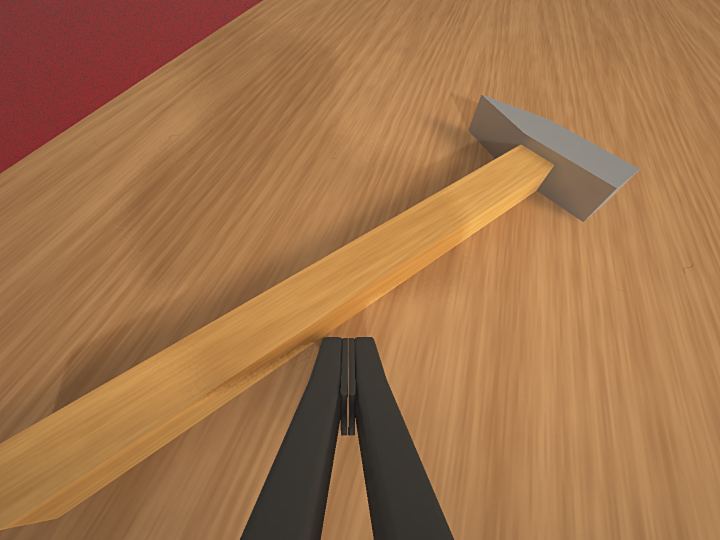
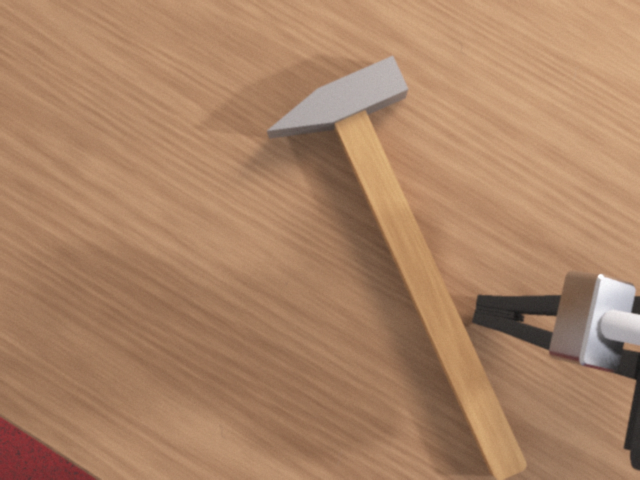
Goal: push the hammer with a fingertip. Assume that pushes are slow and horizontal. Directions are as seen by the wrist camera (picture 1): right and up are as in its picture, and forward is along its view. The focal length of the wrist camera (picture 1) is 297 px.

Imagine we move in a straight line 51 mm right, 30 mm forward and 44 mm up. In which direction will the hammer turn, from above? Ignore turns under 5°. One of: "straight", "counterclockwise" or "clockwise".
straight

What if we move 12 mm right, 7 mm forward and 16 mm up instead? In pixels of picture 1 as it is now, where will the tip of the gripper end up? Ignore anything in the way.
[381, 307]

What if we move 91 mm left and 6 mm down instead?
[80, 374]

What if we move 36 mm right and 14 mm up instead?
[453, 314]
